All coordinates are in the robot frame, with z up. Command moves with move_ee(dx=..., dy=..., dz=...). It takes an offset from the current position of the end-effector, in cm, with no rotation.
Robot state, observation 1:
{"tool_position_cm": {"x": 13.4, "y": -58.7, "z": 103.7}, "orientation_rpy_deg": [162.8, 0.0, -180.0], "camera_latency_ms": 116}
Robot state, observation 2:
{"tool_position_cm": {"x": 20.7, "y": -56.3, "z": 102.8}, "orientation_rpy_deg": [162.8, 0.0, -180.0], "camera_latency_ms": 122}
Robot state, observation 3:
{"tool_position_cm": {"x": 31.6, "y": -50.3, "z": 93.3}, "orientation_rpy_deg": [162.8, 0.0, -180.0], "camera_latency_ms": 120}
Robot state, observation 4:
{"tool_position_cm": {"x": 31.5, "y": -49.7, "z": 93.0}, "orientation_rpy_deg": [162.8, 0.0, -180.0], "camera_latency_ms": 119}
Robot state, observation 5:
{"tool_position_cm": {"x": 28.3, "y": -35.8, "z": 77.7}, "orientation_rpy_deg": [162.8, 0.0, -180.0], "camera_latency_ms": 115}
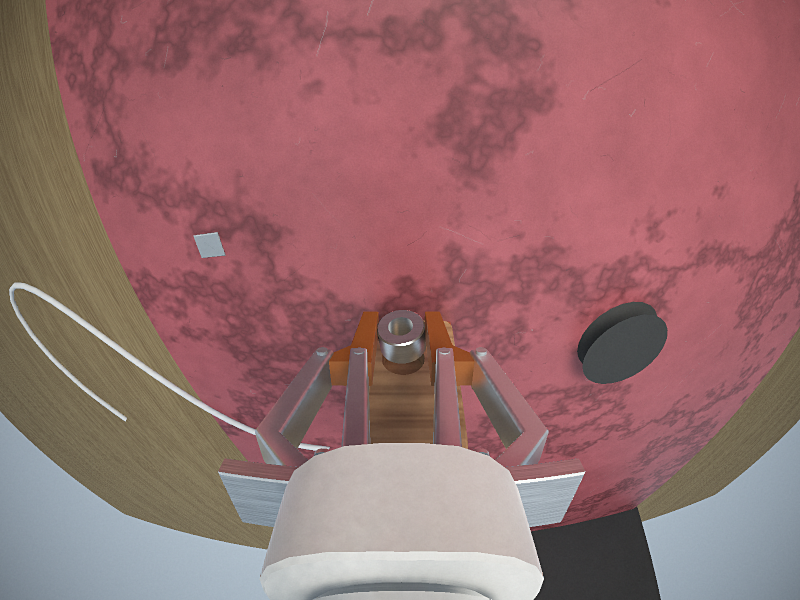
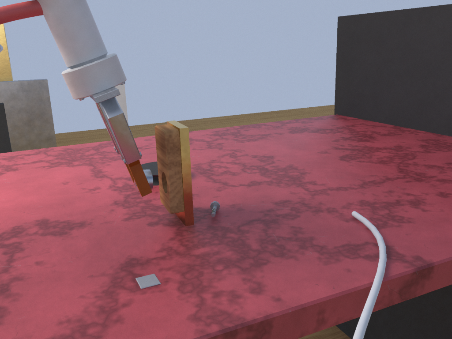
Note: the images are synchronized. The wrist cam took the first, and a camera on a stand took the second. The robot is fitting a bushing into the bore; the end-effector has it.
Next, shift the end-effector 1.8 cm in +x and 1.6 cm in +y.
move_ee(dx=1.8, dy=1.6, dz=0.0)
